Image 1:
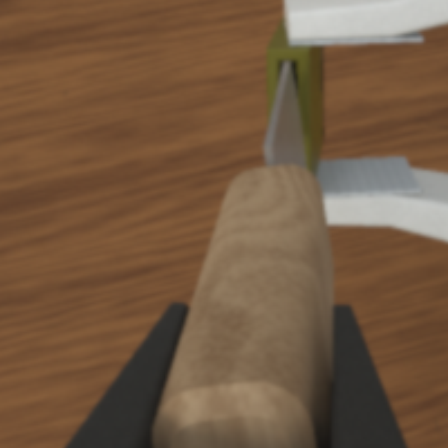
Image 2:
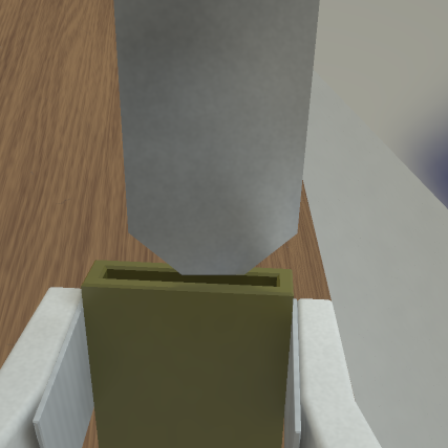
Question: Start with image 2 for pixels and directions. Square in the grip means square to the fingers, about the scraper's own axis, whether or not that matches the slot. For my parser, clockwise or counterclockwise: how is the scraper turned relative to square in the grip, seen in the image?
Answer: counterclockwise
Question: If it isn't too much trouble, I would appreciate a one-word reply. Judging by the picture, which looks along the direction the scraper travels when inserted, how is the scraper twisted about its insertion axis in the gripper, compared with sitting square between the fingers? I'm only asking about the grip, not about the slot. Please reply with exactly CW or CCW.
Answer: CCW
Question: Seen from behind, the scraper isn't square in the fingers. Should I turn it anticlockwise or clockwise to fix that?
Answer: clockwise
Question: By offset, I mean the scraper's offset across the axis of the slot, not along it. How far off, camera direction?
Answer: 2.6 mm too close to the camera.
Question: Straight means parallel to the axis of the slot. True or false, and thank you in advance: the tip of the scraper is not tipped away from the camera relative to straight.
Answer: False
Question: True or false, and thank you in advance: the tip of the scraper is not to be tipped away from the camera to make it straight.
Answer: True
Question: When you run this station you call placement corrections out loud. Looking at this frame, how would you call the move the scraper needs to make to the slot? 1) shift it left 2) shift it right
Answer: 1
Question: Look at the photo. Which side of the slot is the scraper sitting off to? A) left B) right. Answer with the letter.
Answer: B
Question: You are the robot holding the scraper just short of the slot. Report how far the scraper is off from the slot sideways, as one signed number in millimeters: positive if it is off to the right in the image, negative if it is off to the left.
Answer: +3.8 mm
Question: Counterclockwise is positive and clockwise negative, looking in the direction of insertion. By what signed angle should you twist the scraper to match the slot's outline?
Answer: -7°
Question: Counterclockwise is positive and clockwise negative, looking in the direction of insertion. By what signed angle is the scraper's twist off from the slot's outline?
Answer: +7°
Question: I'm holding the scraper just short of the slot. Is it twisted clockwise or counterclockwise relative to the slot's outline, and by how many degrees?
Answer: Counterclockwise, 7 degrees.
